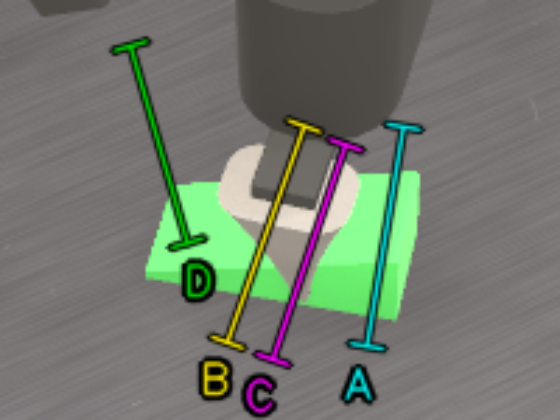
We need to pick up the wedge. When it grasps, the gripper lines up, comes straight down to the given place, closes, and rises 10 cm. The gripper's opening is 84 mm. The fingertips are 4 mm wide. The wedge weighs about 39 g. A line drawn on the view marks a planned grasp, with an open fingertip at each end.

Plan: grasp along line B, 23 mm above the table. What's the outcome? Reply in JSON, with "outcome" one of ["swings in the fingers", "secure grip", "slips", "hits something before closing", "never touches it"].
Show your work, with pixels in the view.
Open fingertips: [227, 342] and [304, 126]
Way in: clear.
Between the pads: nothing. They close 7 mm short of it.
Answer: {"outcome": "never touches it"}
